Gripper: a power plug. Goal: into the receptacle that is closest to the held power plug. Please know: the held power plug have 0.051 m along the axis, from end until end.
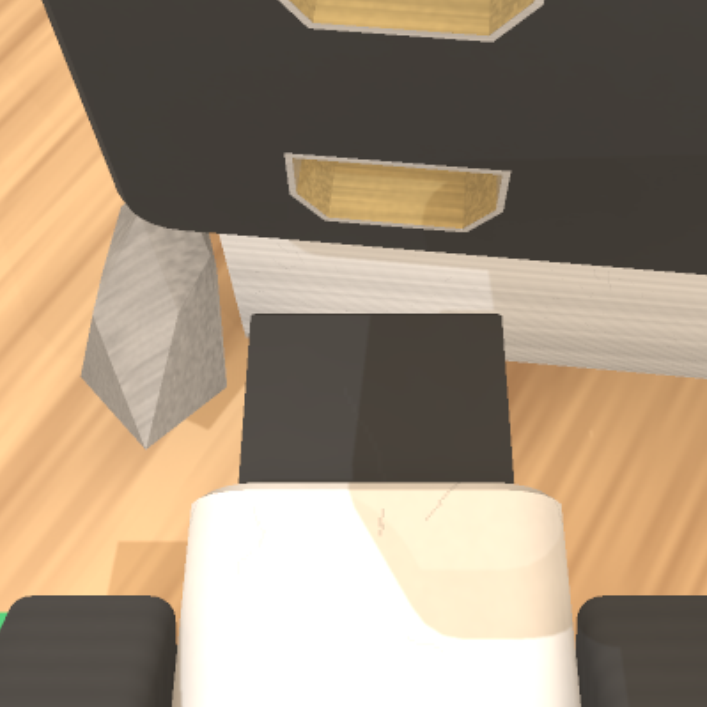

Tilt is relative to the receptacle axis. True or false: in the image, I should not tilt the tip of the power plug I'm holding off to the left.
True

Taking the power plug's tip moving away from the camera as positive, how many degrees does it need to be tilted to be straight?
-2°

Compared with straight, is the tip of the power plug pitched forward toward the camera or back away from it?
The tip is pitched back away from the camera.

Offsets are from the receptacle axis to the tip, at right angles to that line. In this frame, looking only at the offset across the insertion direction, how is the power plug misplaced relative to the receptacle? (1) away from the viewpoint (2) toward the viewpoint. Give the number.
2

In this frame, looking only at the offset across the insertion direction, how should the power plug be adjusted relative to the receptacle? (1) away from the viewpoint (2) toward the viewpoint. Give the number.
1
